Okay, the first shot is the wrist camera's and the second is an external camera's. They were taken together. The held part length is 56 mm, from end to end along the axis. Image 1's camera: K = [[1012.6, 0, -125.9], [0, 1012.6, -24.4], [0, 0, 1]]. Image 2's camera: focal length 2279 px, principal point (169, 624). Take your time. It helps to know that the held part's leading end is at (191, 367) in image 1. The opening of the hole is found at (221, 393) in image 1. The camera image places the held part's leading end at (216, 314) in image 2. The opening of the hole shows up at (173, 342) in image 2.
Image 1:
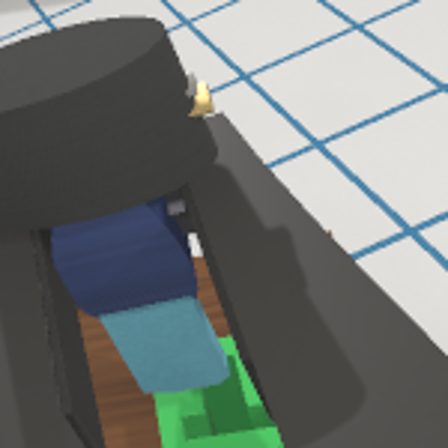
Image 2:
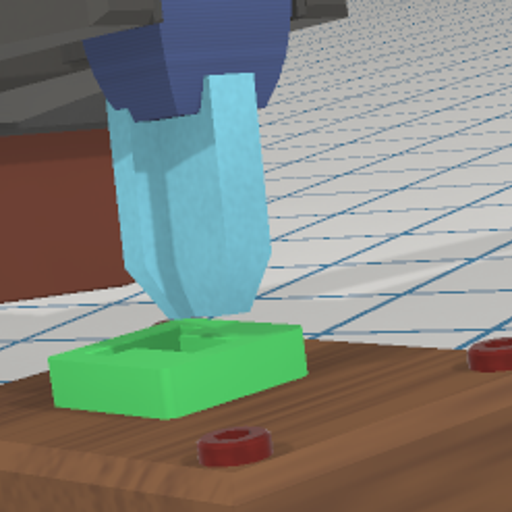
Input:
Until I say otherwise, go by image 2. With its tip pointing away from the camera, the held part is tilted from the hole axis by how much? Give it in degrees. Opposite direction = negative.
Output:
-7
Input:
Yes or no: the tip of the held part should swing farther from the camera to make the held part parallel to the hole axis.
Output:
Yes
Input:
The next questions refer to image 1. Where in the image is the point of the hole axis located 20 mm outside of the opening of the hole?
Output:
(187, 286)
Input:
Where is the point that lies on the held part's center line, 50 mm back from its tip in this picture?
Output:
(50, 106)
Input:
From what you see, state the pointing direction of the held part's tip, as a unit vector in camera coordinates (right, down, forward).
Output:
[0.46, 0.75, 0.48]
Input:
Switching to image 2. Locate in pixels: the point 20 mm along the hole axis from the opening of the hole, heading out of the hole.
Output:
(142, 117)
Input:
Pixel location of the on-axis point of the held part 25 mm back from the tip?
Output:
(186, 28)
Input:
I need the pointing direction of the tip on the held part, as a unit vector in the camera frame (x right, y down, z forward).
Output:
[0.11, 0.98, 0.18]
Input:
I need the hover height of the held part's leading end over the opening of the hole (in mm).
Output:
2.0 mm
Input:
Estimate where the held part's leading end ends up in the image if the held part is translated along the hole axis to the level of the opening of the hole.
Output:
(219, 336)
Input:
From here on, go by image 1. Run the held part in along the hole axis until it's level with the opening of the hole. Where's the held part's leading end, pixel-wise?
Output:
(194, 377)
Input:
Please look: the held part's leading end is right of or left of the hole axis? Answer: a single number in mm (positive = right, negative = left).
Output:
-2.6
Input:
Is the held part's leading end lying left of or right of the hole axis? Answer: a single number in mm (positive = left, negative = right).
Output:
2.6
